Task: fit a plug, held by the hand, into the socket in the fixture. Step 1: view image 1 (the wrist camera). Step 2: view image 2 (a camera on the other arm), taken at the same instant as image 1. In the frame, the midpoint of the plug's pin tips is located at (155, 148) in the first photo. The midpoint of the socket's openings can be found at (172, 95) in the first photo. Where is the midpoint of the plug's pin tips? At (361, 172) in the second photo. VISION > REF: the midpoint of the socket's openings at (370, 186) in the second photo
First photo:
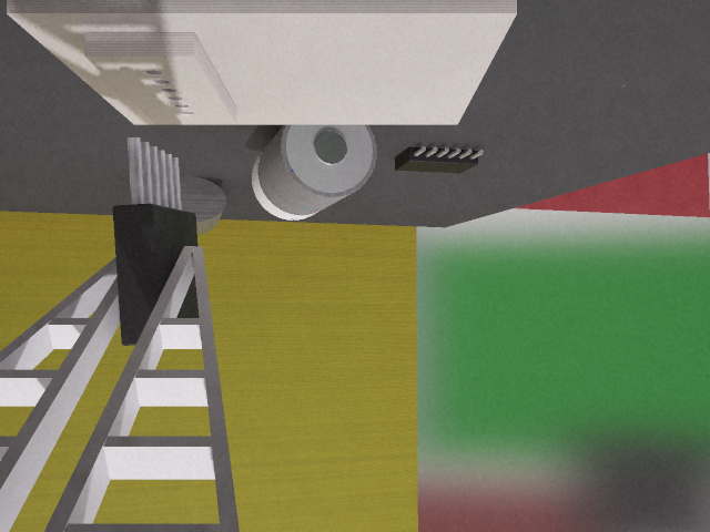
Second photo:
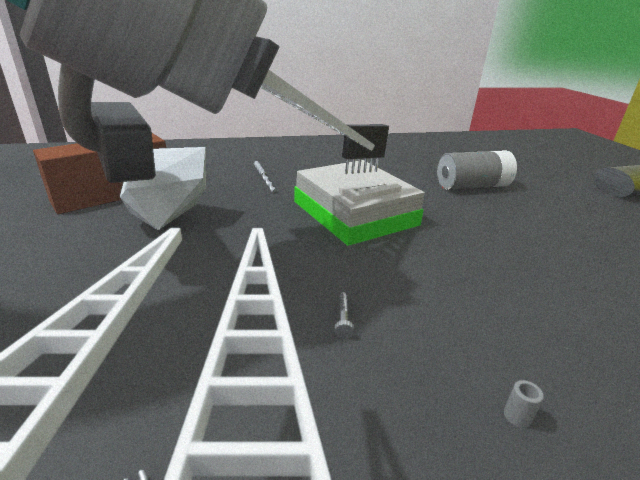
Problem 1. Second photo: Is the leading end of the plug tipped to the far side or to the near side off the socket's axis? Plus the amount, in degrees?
Near side, 6°
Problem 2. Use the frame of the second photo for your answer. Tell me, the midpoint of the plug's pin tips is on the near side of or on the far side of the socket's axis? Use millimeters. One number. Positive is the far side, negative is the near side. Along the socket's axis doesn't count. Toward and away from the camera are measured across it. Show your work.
The second photo: leading end at (361, 172), socket at (370, 186)
The first photo: leading end at (155, 148), socket at (172, 95)
Let g be the gap along the axis, d the offset away from the second photo's camera, and s the offset to the right in the second photo
s ≈ -7.7 mm
In the second photo it looks 9.0 mm out along the axis: 0.92 g + 0.38 d + 0.01 s = 9.0
In the first photo it looks -2.7 mm across the axis (right is positive): 0.91 d - 0.42 s = -2.7
Solving: g = 12.6 mm, d = -6.5 mm
Final answer: -6.5
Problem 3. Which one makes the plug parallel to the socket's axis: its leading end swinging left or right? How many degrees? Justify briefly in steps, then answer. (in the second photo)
Leading end at (361, 172)
30 mm back along its center line: (367, 128)
If it were straight, that would be at (365, 129)
The difference has a component of 1.6 px right
At about 1.54 px/mm, that's 1.6 / 1.54 = 1.0 mm
Its back end leans asin(1.0 / 30) = 2° that way, so its leading end points left
Final answer: Right, 2°
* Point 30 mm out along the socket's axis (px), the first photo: (169, 255)
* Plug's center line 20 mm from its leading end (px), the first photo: (162, 264)
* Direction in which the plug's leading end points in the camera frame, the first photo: [-0.06, -1.00, -0.02]
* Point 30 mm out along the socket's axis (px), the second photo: (375, 145)
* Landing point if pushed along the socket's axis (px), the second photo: (359, 189)
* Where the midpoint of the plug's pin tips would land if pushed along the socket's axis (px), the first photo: (156, 78)
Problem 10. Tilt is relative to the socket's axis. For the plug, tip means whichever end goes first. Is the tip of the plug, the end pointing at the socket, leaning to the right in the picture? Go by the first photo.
No
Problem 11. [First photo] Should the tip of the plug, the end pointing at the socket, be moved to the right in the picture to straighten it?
Yes
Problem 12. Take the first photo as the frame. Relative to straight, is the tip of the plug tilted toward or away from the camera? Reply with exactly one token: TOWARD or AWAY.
TOWARD
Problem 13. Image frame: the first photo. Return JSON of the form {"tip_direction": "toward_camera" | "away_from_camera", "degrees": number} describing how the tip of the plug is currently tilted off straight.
{"tip_direction": "toward_camera", "degrees": 4}
